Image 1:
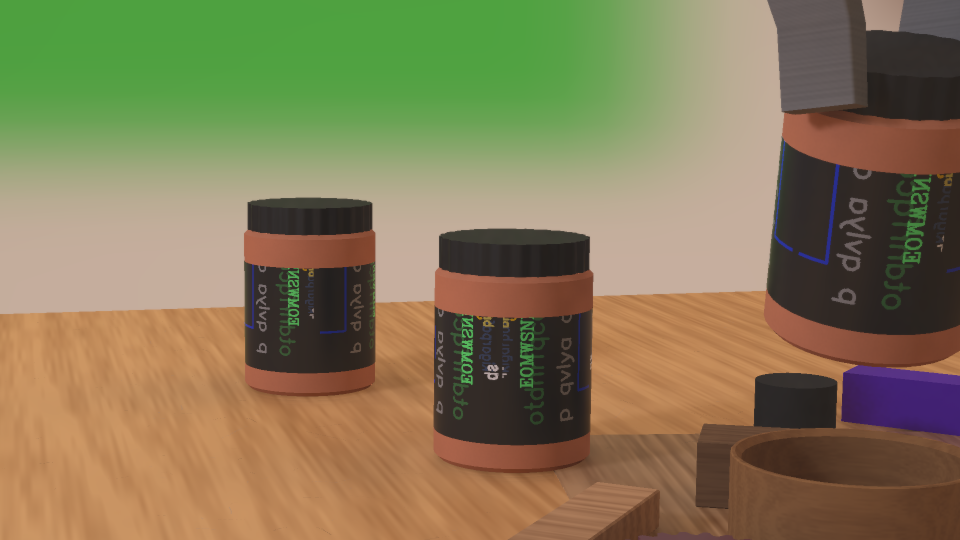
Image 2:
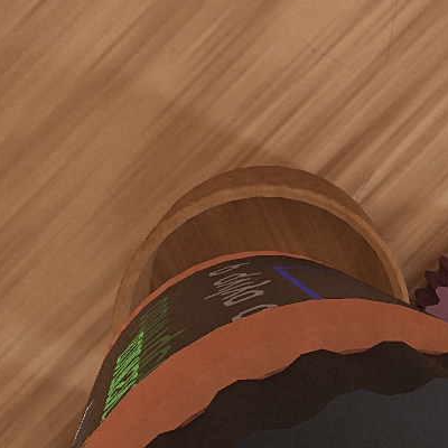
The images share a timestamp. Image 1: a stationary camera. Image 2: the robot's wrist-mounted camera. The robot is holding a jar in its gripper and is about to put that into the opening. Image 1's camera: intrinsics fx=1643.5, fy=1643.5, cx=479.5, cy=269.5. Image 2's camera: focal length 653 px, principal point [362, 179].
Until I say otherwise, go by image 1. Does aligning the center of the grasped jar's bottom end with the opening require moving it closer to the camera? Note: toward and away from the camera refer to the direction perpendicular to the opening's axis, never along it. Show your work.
Image 1: leading end at [864, 328], opening at [855, 455]
Image 2: leading end at [256, 404], opening at [265, 330]
Let g be the gap along the axis, d the offset away from image 1's camera, and s the offset to the right in image 1
s ≈ 1.1 mm
In image 1 it looks 38.2 mm out along the axis: 0.97 g + 0.23 d = 38.2
In image 2 it looks -1.1 mm across the axis (right is positive): -0.87 d - 0.49 s = -1.1
Solving: g = 39.2 mm, d = 0.6 mm
So: yes
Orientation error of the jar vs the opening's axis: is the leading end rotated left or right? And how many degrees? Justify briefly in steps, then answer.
Leading end at [864, 328]
50 mm back along its center line: [884, 171]
If it were straight, that would be at [871, 163]
The difference has a component of 13.2 px right
At about 3.48 px/mm, that's 13.2 / 3.48 = 3.8 mm
Its tail end leans asin(3.8 / 50) = 4° that way, so its leading end points left
So: 4° left
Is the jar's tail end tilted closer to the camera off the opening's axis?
yes
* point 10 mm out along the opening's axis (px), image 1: [856, 423]
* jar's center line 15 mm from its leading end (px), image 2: [268, 431]
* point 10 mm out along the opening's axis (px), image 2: [265, 346]
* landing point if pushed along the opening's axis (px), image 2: [261, 327]
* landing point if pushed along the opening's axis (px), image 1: [859, 455]
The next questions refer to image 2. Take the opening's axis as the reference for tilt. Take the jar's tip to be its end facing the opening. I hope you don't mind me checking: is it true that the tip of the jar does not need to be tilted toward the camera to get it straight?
No
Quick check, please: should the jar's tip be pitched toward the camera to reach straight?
Yes
